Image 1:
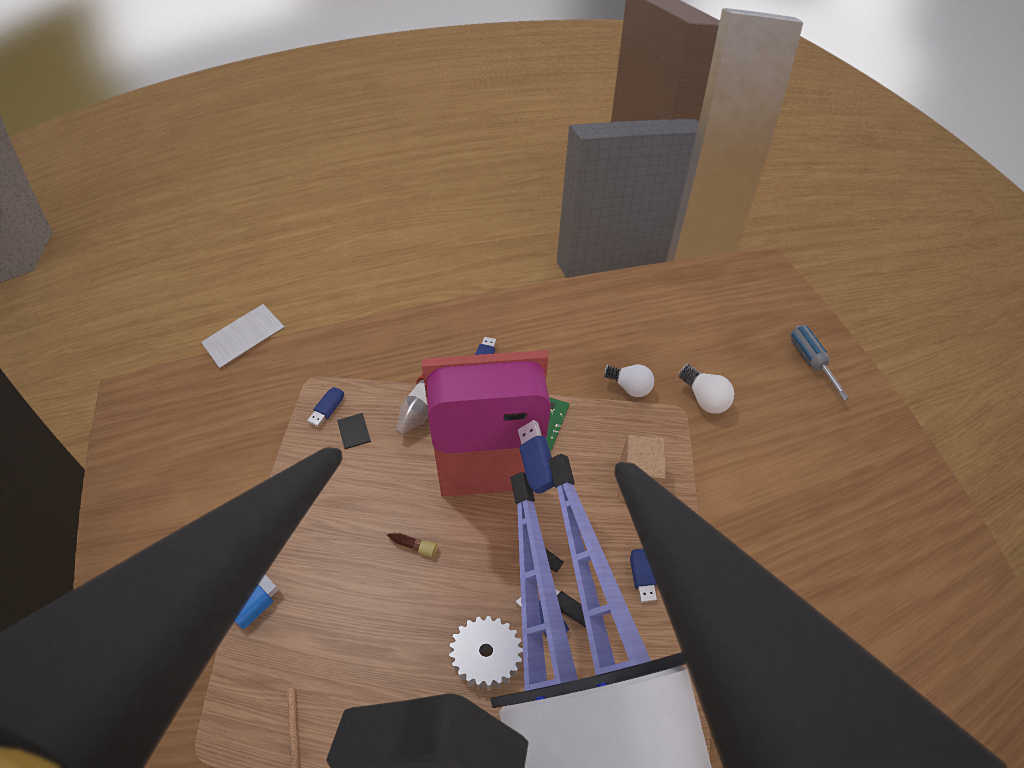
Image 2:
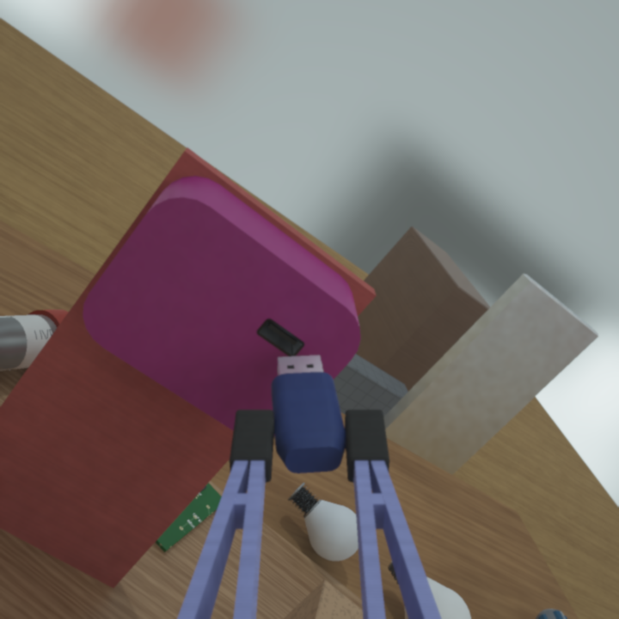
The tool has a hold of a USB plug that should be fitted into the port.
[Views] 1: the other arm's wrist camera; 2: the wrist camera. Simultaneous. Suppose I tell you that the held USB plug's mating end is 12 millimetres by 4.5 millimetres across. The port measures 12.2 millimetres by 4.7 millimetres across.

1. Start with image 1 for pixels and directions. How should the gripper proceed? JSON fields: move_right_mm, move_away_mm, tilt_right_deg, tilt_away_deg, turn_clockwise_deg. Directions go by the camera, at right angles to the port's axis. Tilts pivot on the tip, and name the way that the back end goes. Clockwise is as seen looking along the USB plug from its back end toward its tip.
{"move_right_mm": -6.5, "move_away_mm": -0.8, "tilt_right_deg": -5, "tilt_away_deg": -1, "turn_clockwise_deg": 39}
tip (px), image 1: [527, 426]
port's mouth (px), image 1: [515, 416]
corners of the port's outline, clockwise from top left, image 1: [504, 415], [525, 413], [525, 418], [504, 419]
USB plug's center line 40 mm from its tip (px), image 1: [544, 484]
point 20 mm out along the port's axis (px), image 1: [519, 444]
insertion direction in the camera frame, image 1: [-0.12, -0.77, 0.63]
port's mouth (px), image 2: [280, 338]
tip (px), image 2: [298, 362]
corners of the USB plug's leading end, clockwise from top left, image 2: [277, 356], [320, 354], [319, 368], [277, 370]
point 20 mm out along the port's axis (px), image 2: [279, 371]
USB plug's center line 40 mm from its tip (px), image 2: [312, 454]
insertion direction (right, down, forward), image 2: [-0.03, -0.40, 0.92]
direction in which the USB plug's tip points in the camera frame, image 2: [-0.09, -0.46, 0.88]
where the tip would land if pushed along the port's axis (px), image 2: [298, 350]
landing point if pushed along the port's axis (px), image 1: [526, 415]
